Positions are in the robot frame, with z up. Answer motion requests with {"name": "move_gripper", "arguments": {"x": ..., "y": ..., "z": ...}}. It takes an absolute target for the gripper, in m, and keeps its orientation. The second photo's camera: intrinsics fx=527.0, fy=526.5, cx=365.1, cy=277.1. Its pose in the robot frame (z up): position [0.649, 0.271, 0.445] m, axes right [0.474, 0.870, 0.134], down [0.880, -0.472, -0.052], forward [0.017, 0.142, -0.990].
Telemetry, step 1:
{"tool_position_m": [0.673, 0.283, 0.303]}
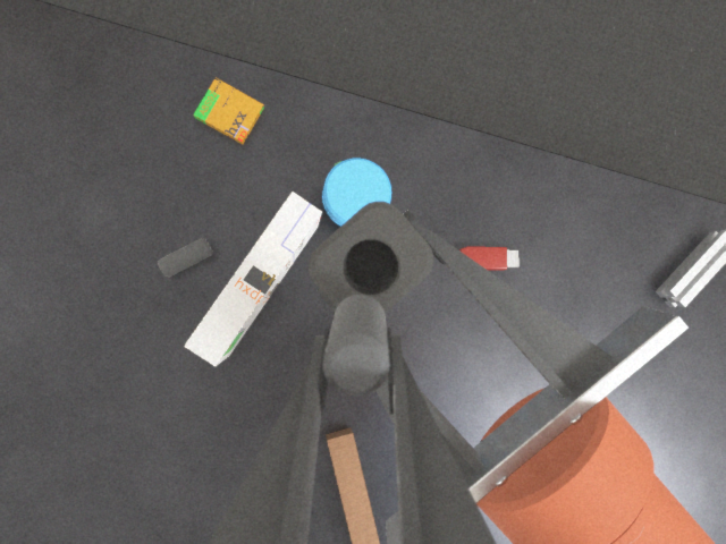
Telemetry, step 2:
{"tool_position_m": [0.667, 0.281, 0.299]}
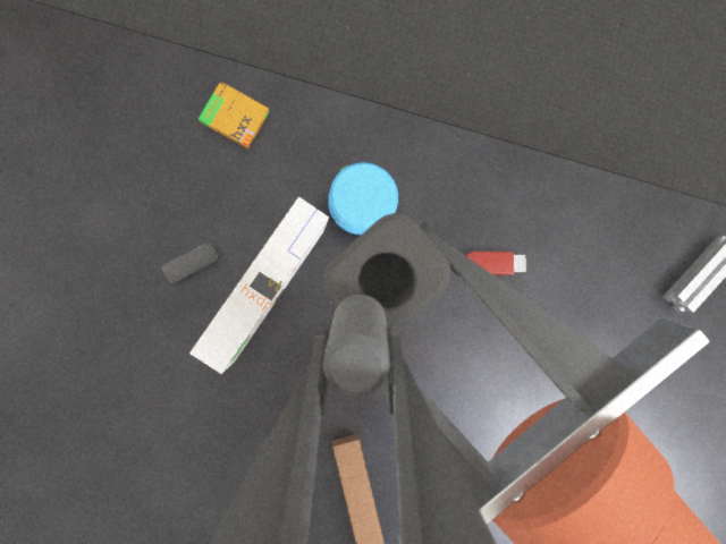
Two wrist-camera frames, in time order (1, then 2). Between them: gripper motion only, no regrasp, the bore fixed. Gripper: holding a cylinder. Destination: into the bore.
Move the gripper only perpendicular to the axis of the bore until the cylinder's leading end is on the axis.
{"name": "move_gripper", "arguments": {"x": 0.661, "y": 0.294, "z": 0.302}}
